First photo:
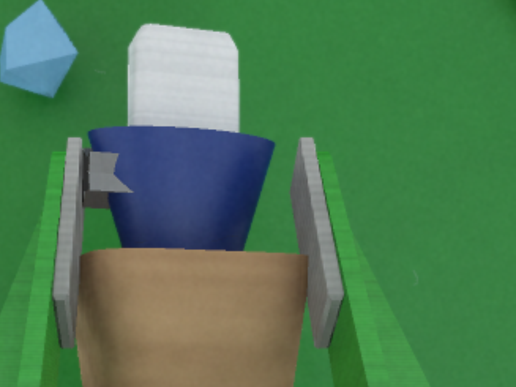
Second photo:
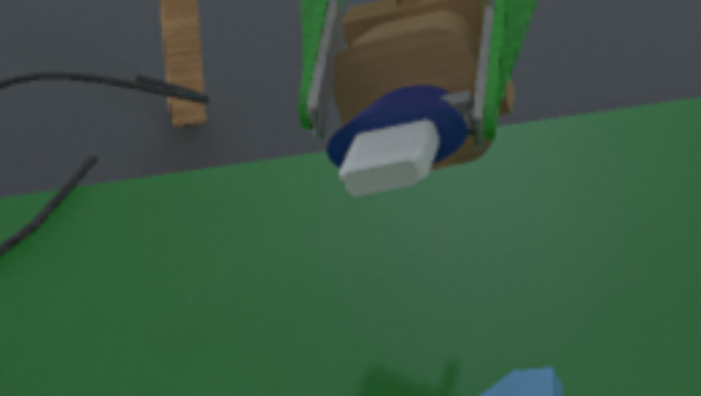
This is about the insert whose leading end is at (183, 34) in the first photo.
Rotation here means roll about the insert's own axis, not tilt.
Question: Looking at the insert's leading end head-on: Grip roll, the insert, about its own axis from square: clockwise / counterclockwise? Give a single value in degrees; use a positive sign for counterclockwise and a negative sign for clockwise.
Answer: 17
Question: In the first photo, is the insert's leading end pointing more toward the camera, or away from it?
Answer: away
